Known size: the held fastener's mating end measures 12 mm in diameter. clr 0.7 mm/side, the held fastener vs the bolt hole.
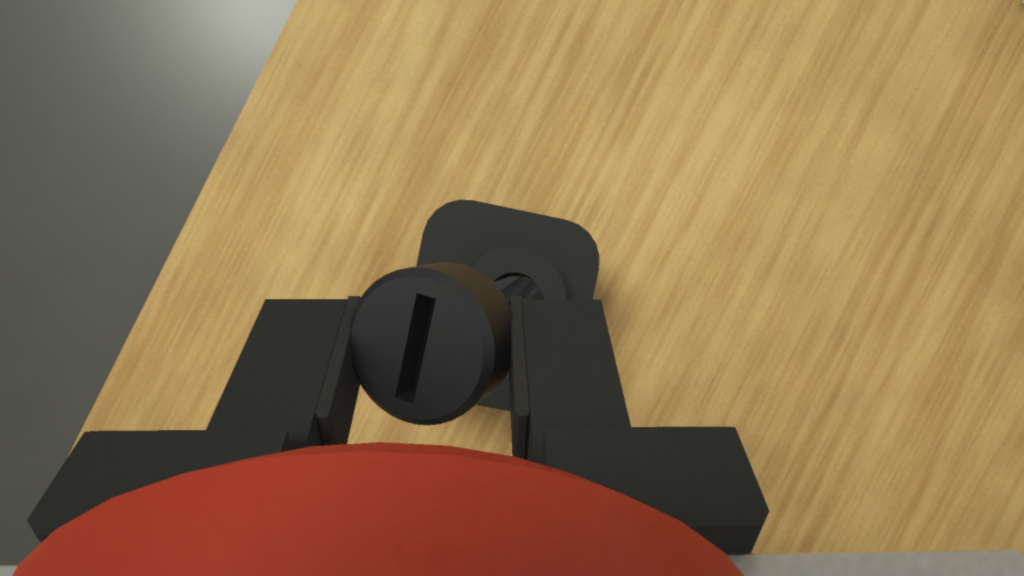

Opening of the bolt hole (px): (513, 299)
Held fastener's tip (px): (519, 302)
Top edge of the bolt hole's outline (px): (513, 272)
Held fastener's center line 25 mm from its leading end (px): (479, 320)
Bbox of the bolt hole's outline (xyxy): [486, 272, 540, 326]
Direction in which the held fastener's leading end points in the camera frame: [0.30, -0.11, 0.95]

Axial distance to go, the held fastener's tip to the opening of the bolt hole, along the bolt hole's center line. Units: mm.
Can't tell exactly when looking along the axis: probably 7 to 24 mm. A side view would settle it.
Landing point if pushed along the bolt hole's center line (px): (516, 298)

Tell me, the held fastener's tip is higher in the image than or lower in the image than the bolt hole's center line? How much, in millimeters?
0.2 mm higher

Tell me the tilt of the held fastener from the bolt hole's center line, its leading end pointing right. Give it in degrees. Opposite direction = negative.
19

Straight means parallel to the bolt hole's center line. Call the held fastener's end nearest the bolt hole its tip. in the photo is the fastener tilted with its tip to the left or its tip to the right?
right

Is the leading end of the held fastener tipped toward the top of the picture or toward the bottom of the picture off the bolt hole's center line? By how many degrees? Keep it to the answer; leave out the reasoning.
4° up
